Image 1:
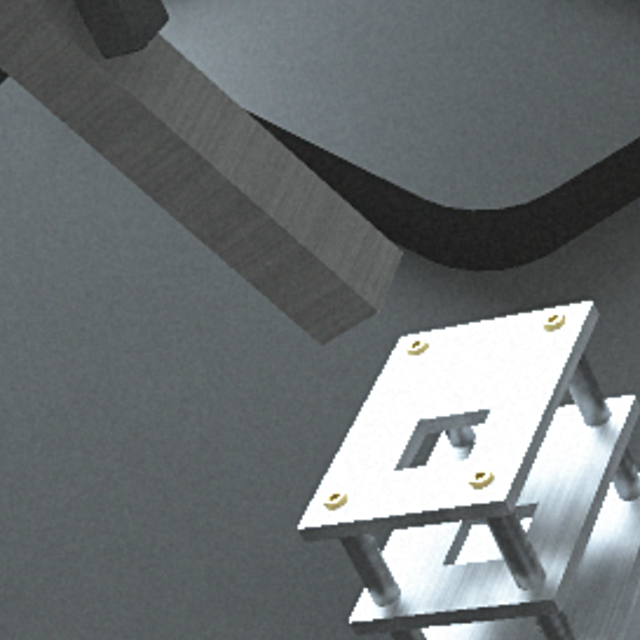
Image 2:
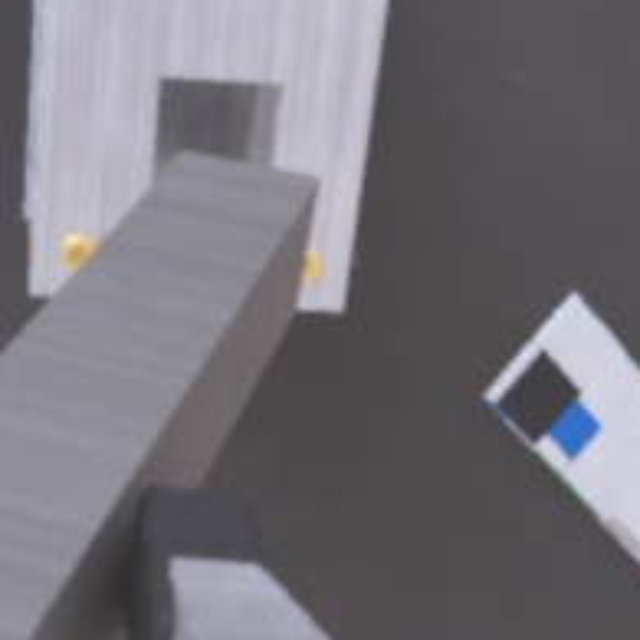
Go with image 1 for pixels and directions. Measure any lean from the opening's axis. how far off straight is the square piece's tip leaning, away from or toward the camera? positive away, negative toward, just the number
-5°
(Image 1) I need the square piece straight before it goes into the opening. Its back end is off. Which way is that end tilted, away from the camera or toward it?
Away from the camera.
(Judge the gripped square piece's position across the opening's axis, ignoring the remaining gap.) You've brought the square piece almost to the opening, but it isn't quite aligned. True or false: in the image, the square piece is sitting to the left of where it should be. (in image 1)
True
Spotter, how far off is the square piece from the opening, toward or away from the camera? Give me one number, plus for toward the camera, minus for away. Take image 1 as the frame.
+1.8 mm
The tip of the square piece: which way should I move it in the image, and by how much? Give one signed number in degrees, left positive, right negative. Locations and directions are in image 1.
21°
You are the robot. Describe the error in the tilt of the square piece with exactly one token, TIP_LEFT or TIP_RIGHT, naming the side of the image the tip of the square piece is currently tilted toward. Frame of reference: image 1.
TIP_RIGHT
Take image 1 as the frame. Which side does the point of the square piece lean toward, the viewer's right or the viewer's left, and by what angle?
The viewer's right, 21°
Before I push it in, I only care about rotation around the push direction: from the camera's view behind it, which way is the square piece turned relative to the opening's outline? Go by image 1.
Clockwise
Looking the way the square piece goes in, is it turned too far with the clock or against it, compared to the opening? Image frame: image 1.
With it
